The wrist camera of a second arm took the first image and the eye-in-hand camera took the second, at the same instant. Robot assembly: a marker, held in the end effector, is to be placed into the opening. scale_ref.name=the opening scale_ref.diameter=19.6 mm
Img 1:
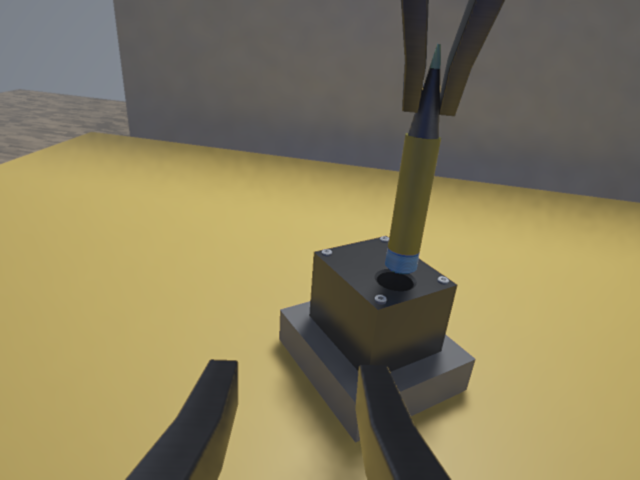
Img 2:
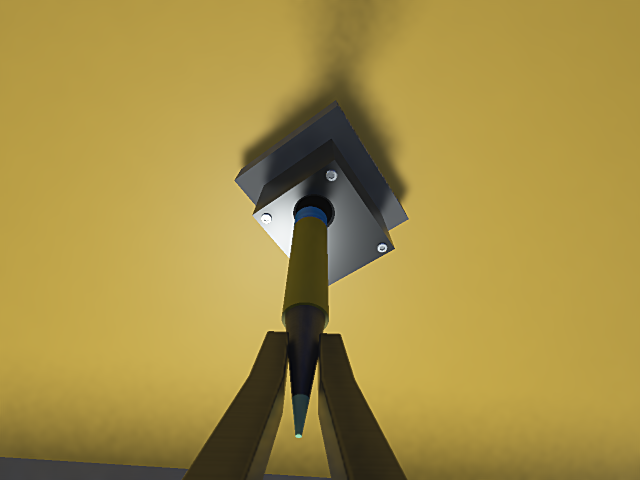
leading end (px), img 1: (400, 267)
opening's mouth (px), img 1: (395, 279)
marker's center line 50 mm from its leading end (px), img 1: (416, 173)
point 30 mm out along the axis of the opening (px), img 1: (404, 228)
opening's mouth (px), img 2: (314, 213)
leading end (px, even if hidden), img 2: (310, 219)
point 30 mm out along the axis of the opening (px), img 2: (313, 241)
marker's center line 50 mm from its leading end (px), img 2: (307, 285)
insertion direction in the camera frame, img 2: [-0.01, -0.49, 0.87]
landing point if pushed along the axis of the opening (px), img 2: (311, 213)
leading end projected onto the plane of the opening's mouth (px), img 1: (398, 279)

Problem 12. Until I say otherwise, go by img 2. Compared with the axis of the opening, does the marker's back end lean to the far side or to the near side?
far side

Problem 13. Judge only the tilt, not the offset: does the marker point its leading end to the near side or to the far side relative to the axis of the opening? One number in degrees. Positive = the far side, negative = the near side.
-5

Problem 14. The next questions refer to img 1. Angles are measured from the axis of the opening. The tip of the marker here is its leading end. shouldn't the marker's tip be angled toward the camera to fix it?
no

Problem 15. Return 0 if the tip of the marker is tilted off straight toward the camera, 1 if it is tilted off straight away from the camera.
0

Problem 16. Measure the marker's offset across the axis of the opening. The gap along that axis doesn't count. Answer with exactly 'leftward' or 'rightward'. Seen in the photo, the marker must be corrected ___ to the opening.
leftward

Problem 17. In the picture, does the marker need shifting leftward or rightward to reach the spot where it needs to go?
It needs shifting leftward.
